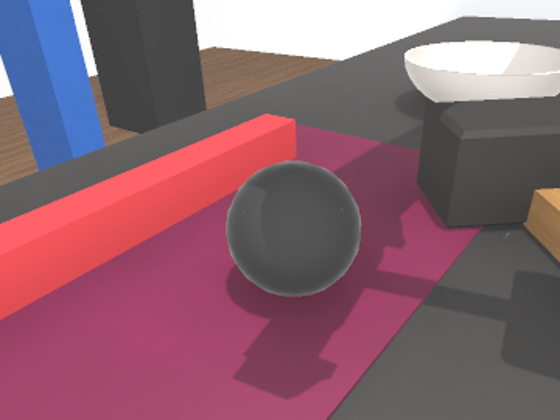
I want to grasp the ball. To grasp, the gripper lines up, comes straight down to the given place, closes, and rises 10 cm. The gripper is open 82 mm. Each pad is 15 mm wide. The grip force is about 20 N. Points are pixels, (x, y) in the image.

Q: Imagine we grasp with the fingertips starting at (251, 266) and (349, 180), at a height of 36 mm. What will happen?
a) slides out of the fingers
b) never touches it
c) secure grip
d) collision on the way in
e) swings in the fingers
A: c
